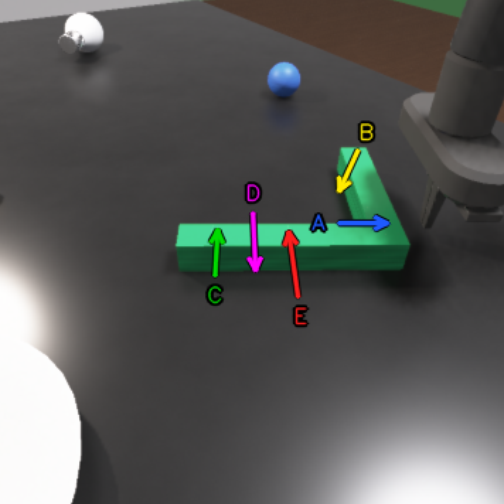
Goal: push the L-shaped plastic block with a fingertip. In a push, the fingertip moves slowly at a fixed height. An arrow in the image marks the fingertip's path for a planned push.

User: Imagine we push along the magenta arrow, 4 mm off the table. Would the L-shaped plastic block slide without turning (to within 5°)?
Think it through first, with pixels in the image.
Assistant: The push goes from (253, 213) to (255, 269).
In the image, it goes mostly down.
The center of mass is at (325, 222). Projected to the push's height, it's at (324, 229).
The push's line passes left of the center of mass.
Pushing down, left of the center of mass, turns it counterclockwise.
Answer: No
